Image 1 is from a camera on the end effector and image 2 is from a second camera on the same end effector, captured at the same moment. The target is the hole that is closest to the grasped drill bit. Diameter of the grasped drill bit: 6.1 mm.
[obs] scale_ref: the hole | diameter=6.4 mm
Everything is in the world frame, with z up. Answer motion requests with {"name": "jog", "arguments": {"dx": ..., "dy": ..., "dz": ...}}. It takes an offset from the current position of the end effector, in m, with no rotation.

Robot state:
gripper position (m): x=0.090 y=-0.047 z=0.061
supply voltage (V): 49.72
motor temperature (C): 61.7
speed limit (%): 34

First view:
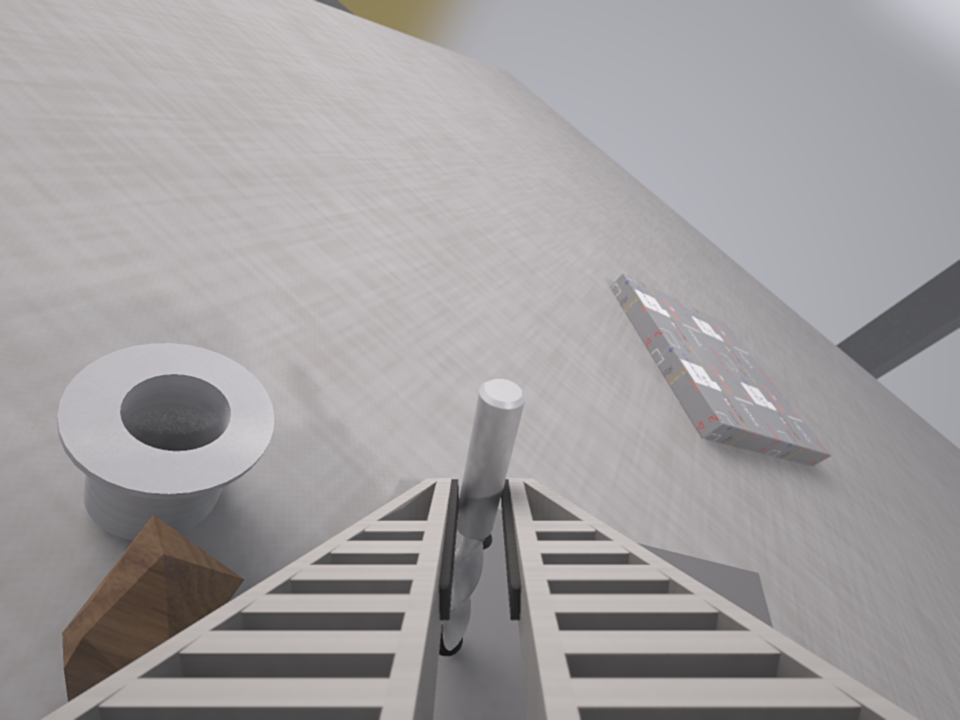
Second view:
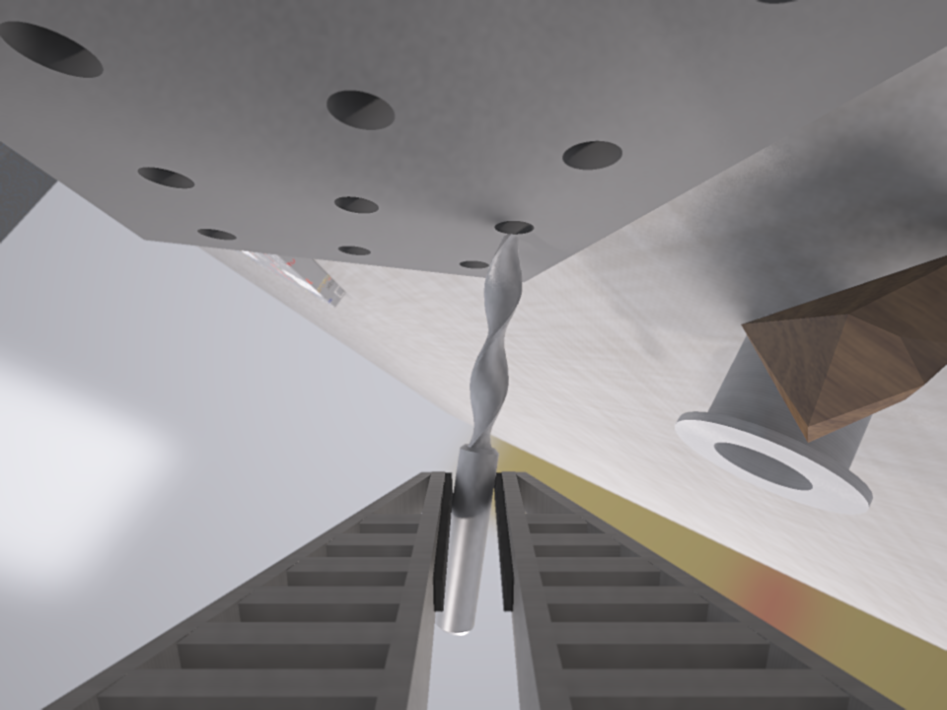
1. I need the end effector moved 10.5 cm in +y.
{"name": "jog", "arguments": {"dx": 0.000, "dy": 0.105, "dz": 0.000}}
